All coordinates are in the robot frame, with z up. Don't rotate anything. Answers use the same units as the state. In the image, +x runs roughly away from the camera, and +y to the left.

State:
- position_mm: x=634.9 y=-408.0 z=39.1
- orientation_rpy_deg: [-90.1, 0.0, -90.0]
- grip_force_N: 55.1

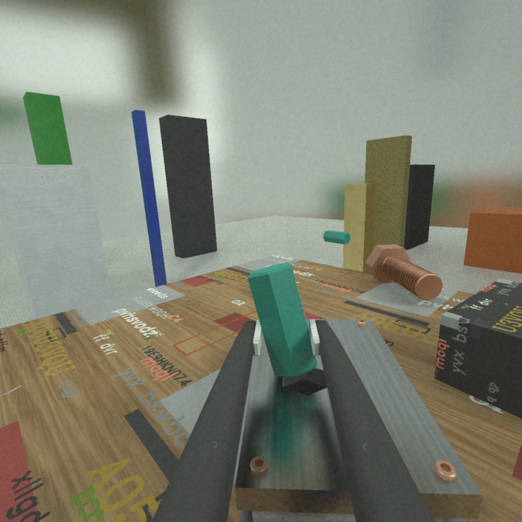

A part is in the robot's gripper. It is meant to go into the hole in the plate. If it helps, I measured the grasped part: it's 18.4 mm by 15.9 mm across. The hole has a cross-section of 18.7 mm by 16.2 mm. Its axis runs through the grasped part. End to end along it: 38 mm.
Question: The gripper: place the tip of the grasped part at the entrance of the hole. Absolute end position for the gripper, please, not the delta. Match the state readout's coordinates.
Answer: x=633.3 y=-411.2 z=35.4
